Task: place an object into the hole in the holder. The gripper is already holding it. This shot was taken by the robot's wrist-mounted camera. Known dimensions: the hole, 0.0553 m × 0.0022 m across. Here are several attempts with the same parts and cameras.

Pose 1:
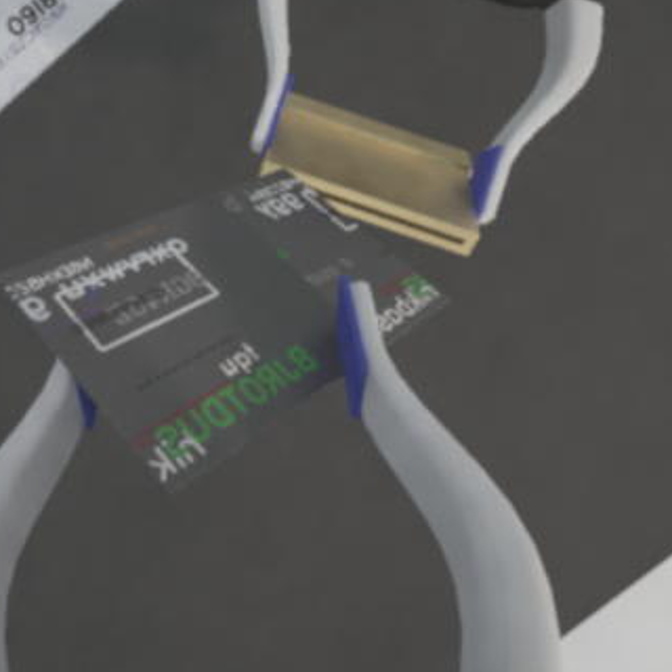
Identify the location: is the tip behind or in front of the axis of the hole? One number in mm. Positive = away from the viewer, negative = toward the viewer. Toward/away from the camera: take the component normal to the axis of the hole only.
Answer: -5.5
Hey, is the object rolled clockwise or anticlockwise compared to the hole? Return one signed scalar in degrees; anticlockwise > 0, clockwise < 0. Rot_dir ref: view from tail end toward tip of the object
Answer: -1
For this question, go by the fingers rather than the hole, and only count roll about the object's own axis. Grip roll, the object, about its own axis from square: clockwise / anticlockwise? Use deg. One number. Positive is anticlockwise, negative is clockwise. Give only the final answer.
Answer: -24
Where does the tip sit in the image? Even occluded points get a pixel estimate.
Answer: (361, 229)

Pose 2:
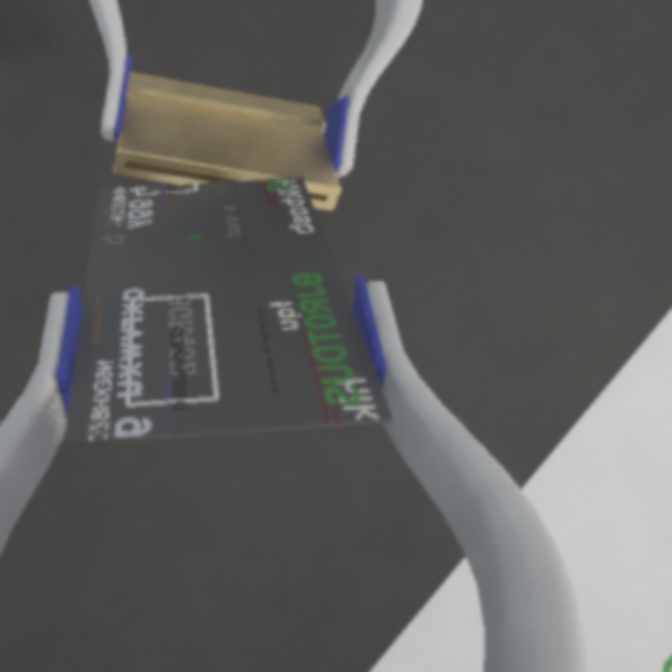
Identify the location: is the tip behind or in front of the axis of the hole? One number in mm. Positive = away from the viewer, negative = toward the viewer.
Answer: -0.8
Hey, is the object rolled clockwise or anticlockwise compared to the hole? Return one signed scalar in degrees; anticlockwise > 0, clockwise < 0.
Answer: 14
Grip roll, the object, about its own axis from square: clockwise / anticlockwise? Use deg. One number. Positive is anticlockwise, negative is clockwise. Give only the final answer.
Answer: 0
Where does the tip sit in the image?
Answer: (201, 184)

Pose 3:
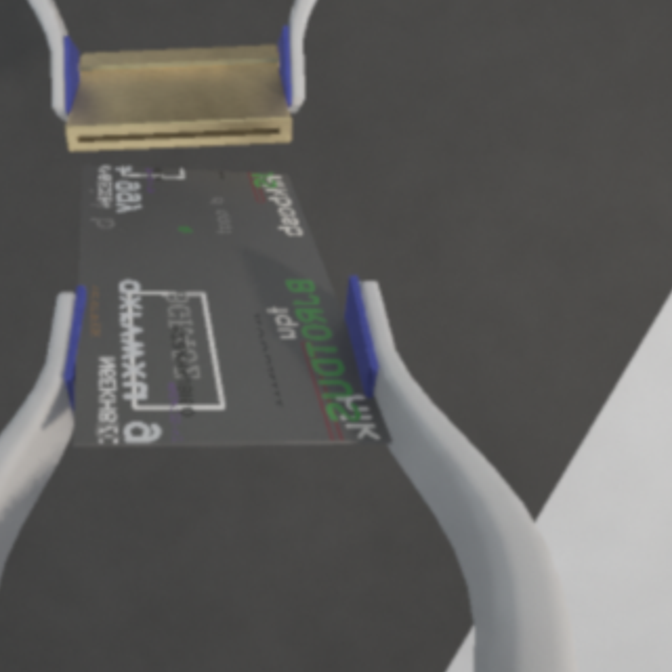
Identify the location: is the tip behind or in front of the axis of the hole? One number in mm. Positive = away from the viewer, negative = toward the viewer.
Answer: 4.0
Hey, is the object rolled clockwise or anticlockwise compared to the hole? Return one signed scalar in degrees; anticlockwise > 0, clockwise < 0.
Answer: -9
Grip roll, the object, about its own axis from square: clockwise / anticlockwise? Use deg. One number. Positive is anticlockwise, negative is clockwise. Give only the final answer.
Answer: -9
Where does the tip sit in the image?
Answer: (187, 170)
